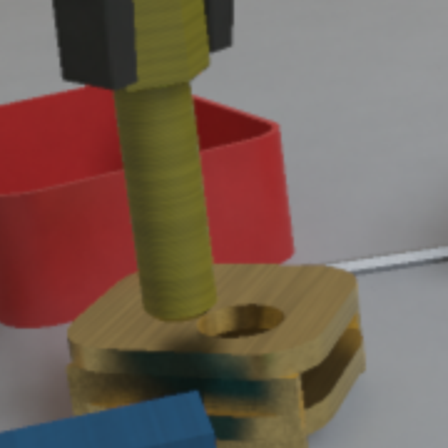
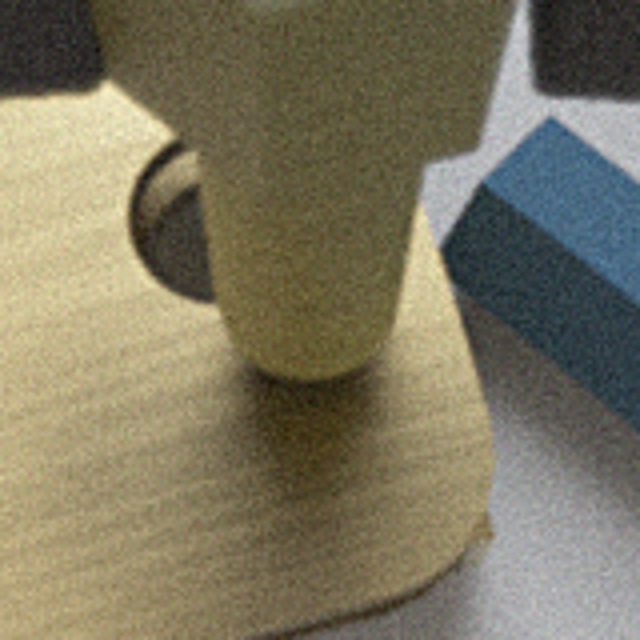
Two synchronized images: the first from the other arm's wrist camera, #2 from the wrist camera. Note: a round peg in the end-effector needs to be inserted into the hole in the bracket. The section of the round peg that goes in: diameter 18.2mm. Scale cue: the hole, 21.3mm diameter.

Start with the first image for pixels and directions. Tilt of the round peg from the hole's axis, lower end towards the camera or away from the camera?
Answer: away
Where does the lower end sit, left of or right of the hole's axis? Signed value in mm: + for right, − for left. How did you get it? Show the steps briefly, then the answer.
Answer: Lower end at (181, 310), hole at (240, 320)
Gap along the axis ≈ 4.4 mm
Pushed straight in, it lands at (183, 326)
Its miss has a component of 57.6 px left
Scale that way ≈ 4.13 px/mm
Offset = 57.6 / 4.13 = 13.9 mm
=> -13.9
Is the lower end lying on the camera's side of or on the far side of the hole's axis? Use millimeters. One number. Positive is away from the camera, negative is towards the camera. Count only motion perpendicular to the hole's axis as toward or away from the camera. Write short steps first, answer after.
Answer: The first image: lower end at (181, 310), hole at (240, 320)
The second image: lower end at (308, 299), hole at (228, 211)
Let g be the gap along the axis, d the offset away from the first image's camera, and s the offset to the right in the first image
s ≈ -14.0 mm
In the first image it looks 4.2 mm out along the axis: 0.93 g + 0.37 d + 0.01 s = 4.2
In the second image it looks 6.2 mm across the axis (right is positive): -0.88 d - 0.48 s = 6.2
Solving: g = 4.4 mm, d = 0.6 mm
=> 0.6
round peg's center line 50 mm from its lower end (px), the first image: (154, 112)
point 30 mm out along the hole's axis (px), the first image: (225, 202)
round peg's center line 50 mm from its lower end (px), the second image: (313, 80)
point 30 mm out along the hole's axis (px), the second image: (206, 98)
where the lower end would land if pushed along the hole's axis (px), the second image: (309, 311)
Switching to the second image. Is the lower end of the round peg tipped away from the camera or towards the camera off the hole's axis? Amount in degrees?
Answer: towards, 2 deg
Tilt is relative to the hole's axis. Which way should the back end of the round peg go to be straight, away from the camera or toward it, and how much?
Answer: Toward the camera, 2 degrees.
